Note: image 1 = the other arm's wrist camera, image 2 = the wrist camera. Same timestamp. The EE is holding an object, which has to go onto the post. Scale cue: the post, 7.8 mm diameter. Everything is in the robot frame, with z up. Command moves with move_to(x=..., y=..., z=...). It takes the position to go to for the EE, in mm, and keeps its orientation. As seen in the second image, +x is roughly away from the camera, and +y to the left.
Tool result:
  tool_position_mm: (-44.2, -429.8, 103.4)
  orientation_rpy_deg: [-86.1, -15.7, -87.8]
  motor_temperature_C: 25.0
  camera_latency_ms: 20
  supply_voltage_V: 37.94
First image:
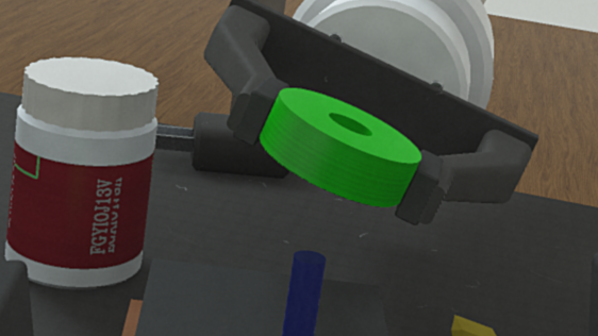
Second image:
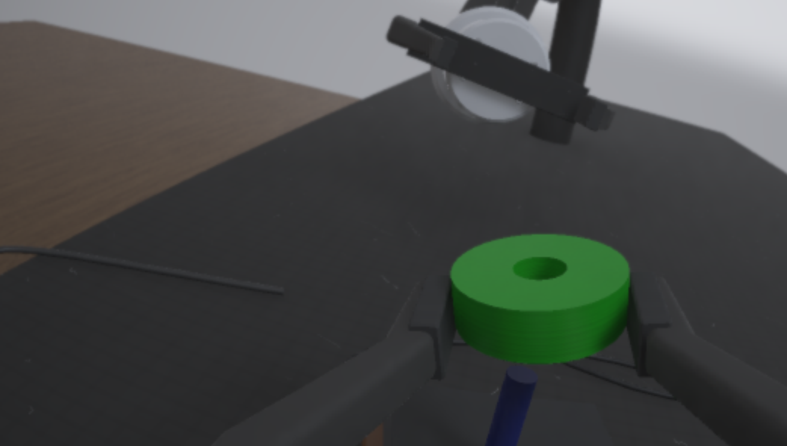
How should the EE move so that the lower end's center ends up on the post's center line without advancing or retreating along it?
move_to(x=-35.6, y=-430.0, z=103.4)

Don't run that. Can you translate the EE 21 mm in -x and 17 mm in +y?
move_to(x=-65.2, y=-412.8, z=103.4)
